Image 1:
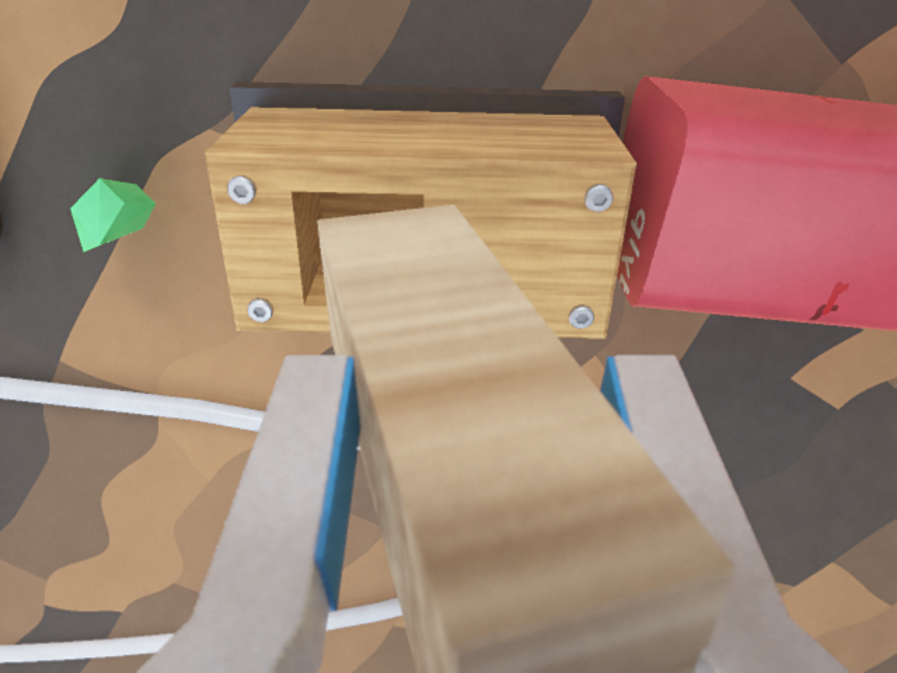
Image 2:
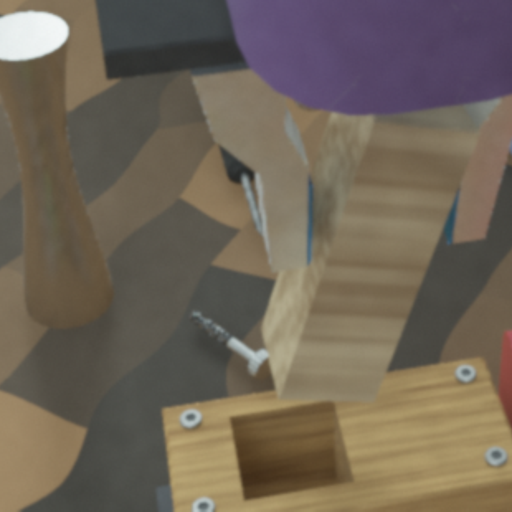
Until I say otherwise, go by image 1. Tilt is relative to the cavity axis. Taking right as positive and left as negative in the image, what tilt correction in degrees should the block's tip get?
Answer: 16.1°
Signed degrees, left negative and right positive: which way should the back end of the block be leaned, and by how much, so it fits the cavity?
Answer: -16.1°
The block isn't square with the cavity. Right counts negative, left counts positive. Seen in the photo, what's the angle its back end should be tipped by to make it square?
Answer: 16.1°
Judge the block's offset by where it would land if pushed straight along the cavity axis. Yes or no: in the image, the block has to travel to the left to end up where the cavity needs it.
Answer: Yes
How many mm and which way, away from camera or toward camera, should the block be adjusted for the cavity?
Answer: 7 mm away from the camera.
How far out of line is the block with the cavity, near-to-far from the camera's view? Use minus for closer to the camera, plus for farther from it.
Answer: -7 mm
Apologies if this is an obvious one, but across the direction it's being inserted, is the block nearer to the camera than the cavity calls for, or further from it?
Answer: nearer
